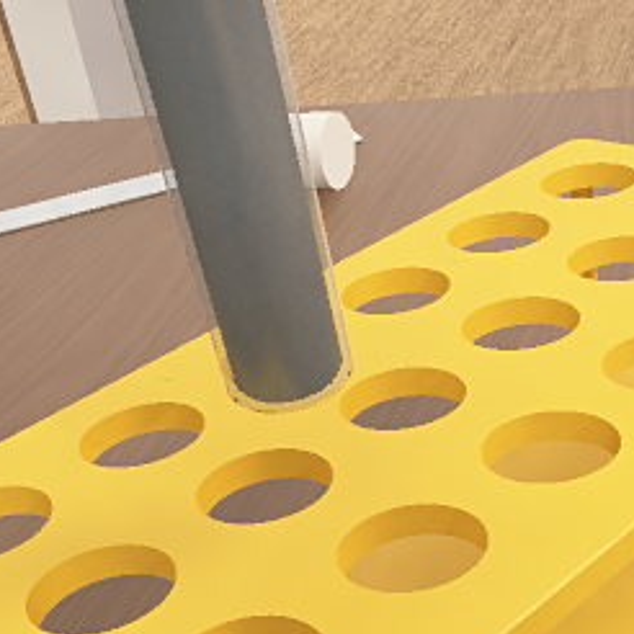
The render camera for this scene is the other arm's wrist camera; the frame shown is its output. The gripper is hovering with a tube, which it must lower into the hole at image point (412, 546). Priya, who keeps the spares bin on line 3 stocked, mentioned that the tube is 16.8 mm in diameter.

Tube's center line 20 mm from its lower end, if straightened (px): (259, 232)
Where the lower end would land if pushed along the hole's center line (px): (322, 522)
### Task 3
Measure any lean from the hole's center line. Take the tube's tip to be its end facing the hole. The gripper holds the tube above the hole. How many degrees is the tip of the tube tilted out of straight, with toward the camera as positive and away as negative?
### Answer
-4°
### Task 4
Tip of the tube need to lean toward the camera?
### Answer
Yes
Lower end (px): (291, 380)
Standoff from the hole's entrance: 22.2 mm
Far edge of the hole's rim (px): (402, 506)
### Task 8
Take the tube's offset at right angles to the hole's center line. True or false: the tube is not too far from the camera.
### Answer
False
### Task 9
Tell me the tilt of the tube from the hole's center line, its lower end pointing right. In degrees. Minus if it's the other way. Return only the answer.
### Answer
2
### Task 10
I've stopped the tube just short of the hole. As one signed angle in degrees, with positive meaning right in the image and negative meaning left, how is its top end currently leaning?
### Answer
-2°
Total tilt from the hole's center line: 5°
